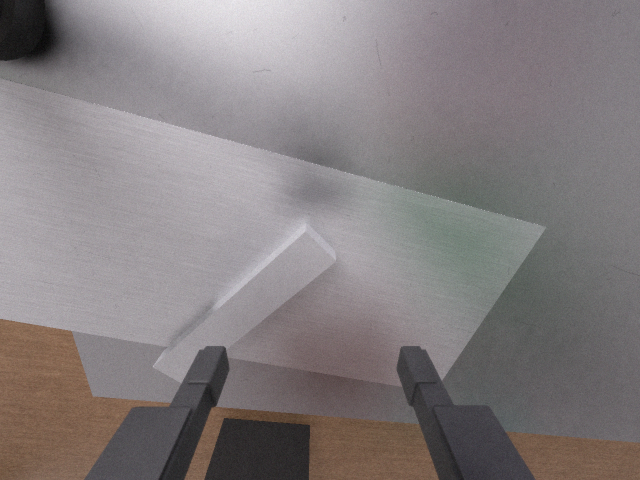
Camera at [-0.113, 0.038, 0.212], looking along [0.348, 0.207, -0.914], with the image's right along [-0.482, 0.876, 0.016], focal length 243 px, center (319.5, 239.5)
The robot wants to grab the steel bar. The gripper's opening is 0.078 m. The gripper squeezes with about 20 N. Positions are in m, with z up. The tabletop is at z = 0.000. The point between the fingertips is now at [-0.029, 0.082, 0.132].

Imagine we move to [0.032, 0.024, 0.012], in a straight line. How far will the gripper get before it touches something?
About 0.134 m

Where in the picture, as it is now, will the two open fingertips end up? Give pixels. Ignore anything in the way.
[189, 271] and [272, 271]

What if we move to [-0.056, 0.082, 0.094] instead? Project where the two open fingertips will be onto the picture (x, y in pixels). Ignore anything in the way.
[267, 269] and [405, 270]

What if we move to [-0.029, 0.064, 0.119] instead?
[202, 324] and [361, 324]
